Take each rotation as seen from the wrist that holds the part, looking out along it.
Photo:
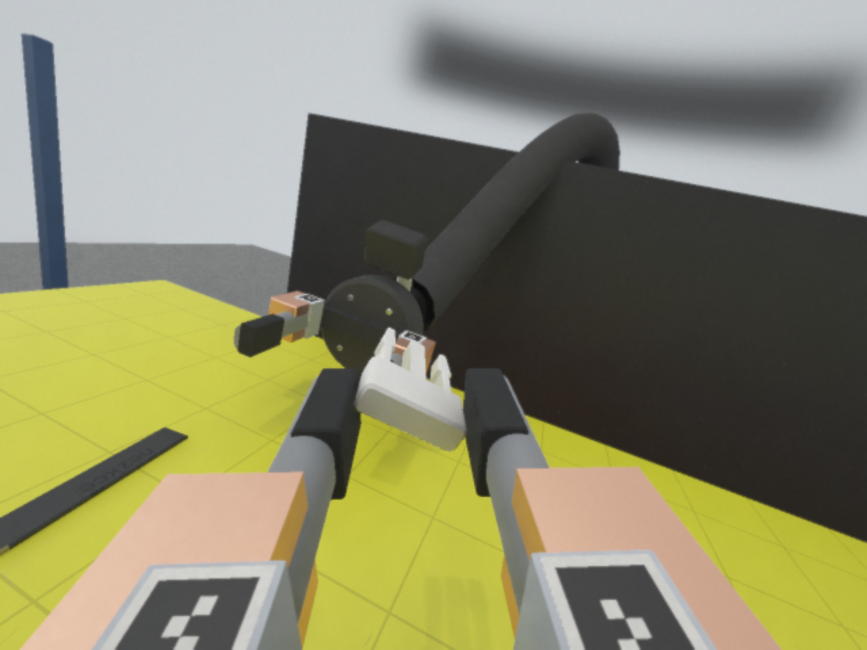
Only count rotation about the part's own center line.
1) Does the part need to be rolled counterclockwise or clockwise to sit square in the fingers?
counterclockwise
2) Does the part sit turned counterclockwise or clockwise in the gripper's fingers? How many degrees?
29 deg clockwise
